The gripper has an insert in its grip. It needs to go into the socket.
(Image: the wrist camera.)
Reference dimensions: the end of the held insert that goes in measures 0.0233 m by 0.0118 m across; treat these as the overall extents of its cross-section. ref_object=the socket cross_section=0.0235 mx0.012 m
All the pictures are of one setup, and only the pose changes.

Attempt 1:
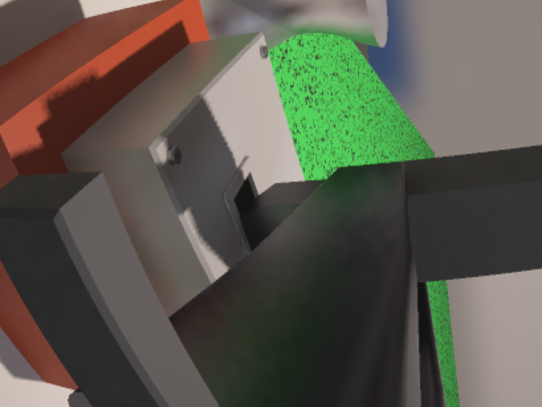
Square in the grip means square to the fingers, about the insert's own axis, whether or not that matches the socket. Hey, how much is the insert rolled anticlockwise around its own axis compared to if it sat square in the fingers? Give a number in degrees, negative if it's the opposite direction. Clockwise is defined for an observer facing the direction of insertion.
0

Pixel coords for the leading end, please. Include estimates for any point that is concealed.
(251, 232)

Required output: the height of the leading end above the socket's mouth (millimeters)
0.3 mm

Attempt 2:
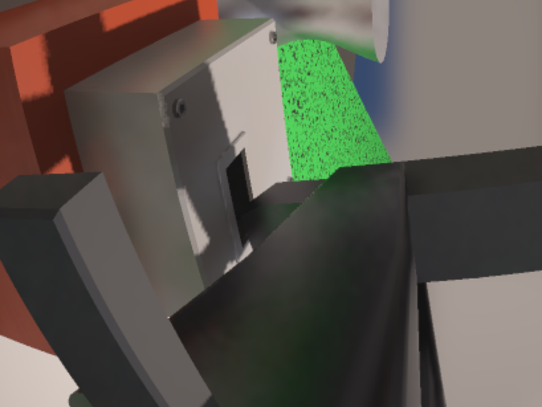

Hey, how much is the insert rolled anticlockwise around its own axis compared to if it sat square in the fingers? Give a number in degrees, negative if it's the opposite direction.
0

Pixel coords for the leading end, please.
(252, 231)

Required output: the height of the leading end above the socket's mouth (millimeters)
3.8 mm

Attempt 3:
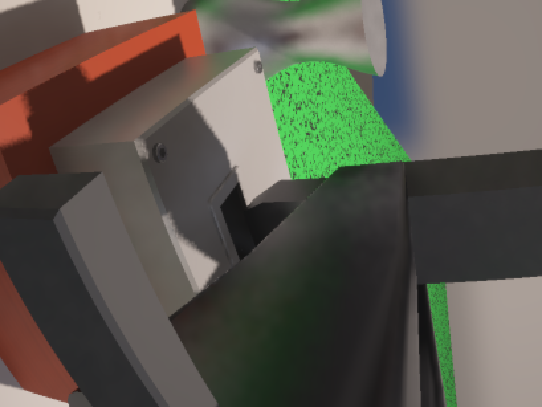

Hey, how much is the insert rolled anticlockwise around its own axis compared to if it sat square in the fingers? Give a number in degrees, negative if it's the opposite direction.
0

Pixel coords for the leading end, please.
(256, 227)

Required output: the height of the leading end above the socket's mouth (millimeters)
2.9 mm

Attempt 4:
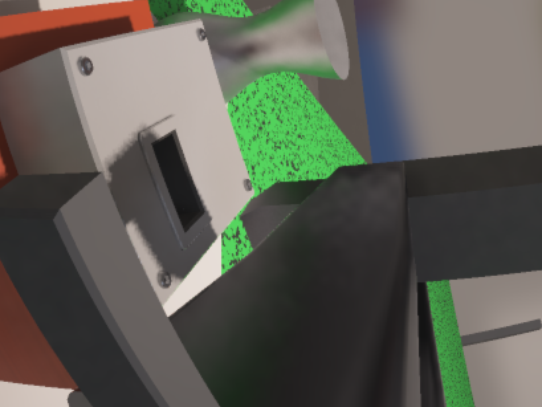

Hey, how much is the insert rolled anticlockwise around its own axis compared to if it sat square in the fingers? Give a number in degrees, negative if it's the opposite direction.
2

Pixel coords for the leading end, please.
(252, 230)

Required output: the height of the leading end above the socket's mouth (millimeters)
14.1 mm

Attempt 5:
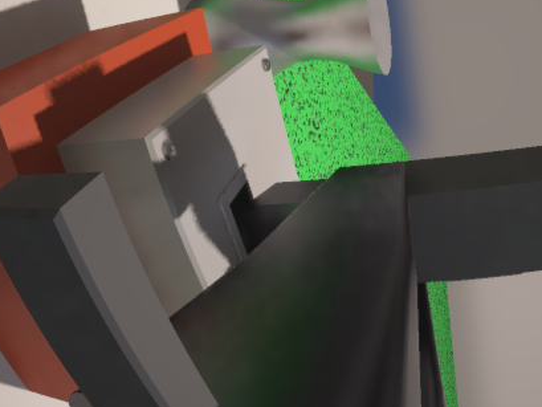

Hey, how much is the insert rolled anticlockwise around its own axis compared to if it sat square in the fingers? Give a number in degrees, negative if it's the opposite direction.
0

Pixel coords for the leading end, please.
(252, 231)

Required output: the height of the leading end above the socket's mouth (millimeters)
0.1 mm

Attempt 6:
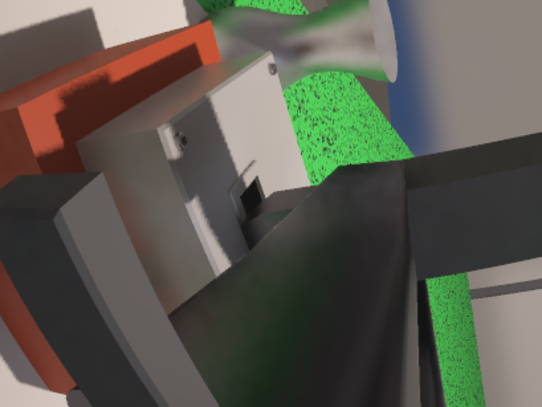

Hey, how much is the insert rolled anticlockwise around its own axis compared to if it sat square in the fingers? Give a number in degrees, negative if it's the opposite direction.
-2

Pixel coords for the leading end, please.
(253, 242)

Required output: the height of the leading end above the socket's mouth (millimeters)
0.5 mm

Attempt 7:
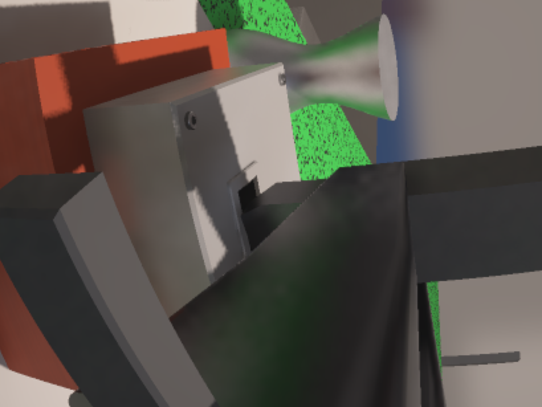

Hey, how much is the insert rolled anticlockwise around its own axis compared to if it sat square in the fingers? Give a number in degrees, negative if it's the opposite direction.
0

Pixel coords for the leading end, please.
(252, 231)

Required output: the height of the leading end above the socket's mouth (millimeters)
1.1 mm

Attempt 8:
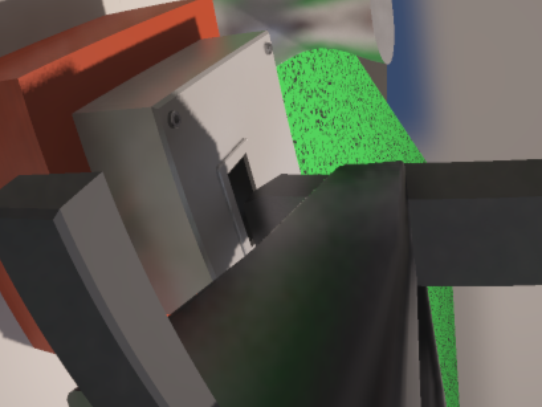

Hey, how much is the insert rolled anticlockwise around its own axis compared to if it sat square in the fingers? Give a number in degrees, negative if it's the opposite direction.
0

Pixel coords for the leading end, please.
(254, 219)

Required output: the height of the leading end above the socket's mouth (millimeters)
6.1 mm
